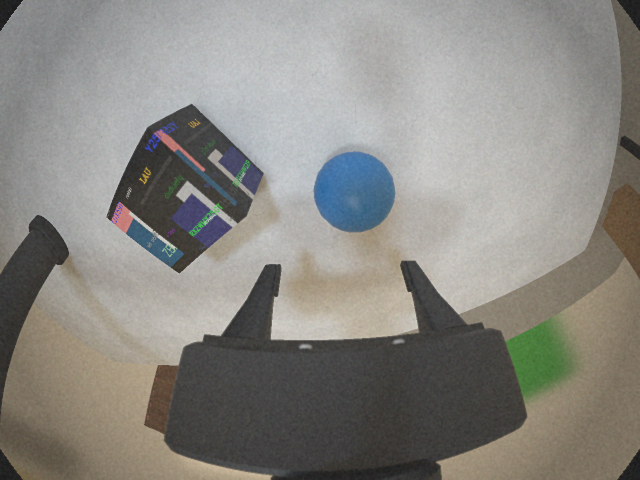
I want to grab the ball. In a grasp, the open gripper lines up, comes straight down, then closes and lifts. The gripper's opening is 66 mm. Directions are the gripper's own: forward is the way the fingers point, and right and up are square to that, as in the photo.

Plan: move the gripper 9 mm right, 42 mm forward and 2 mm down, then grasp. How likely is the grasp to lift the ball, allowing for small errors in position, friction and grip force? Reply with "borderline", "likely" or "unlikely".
unlikely

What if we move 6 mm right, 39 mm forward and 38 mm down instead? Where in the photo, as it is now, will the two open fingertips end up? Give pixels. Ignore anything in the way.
(301, 259) and (386, 257)

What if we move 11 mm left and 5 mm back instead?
(260, 273) and (383, 270)

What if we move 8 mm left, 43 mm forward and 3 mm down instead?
(277, 221) and (373, 219)
